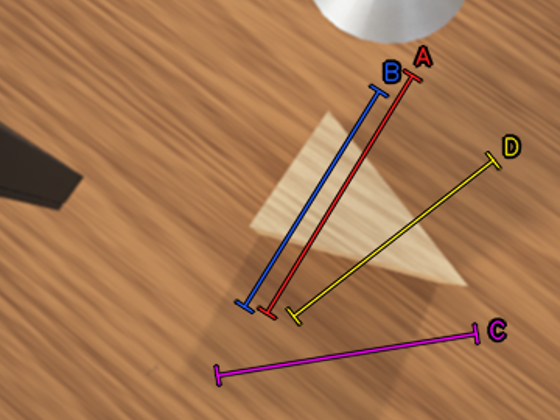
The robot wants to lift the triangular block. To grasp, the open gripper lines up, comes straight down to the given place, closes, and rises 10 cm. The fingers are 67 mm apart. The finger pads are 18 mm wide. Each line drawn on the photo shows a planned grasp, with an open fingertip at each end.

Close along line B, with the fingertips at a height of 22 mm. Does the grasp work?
Yes.
